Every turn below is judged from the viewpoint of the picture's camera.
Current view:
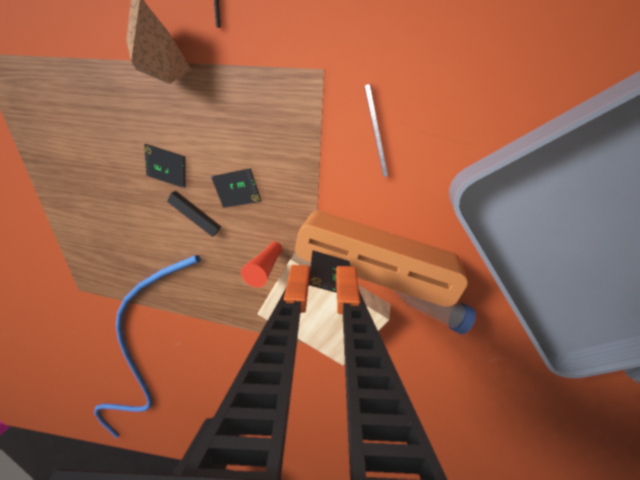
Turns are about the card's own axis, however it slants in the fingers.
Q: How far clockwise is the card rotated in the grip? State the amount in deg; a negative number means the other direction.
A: 17
